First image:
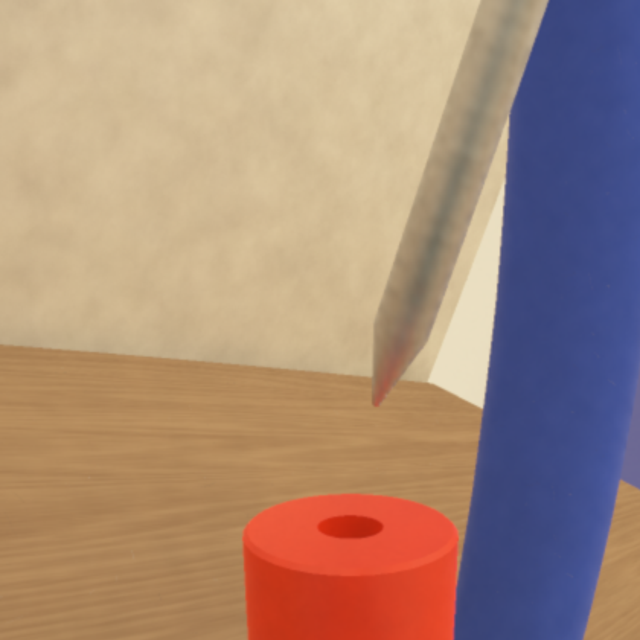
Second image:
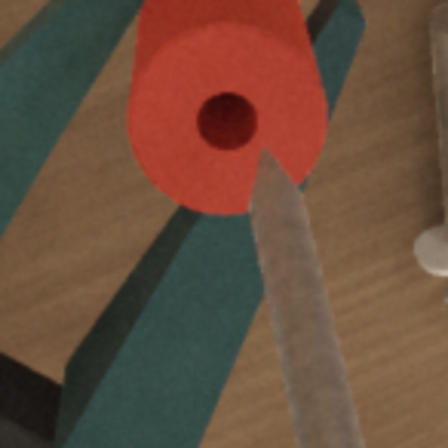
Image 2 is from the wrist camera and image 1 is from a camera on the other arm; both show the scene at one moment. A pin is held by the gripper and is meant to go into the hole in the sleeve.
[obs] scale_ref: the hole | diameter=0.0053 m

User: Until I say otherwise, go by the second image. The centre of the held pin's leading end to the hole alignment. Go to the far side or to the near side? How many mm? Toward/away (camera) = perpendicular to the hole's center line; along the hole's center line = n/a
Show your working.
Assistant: The second image: tip at [264, 150], hole at [227, 121]
The first image: tip at [375, 404], hole at [350, 526]
Let g be the gap along the axis, d the offset away from the second image's camera, and s the offset to the right in the second image
s ≈ 2.8 mm
In the second image it looks 2.5 mm out along the axis: 0.31 g + 0.95 d - 0.03 s = 2.5
In the first image it looks 9.6 mm out along the axis: 0.93 g - 0.28 d + 0.22 s = 9.6
Solving: g = 9.5 mm, d = -0.4 mm
Answer: far side, 0.4 mm
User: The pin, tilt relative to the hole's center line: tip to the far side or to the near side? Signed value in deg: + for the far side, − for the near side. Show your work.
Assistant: If it were straight, the pin would be seen about 19° from end-on
It's seen about 41° from end-on
Its rear end leans 41 - 19 = 22° to the far side, so its tip points to the near side
Answer: -22
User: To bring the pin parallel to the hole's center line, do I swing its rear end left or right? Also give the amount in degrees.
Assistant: left, 4°
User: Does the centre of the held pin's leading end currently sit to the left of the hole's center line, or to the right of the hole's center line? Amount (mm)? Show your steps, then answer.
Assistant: Tip at [264, 150], hole at [227, 121]
Gap along the axis ≈ 9.6 mm
Pushed straight in, it lands at [259, 114]
Its miss has a component of 32.7 px right
Scale that way ≈ 11.62 px/mm
Offset = 32.7 / 11.62 = 2.8 mm
Answer: right, 2.8 mm
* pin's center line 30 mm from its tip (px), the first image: [503, 32]
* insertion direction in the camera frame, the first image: [0.00, 0.97, 0.24]
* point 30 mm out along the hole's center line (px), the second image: [238, 256]
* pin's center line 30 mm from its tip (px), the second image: [329, 438]
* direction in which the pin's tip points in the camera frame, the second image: [-0.23, -0.67, 0.70]
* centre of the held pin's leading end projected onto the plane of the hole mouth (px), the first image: [374, 517]
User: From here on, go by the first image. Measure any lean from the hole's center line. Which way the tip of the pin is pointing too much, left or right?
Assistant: It points too much to the left.
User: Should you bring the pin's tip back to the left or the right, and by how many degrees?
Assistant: The right, 17°
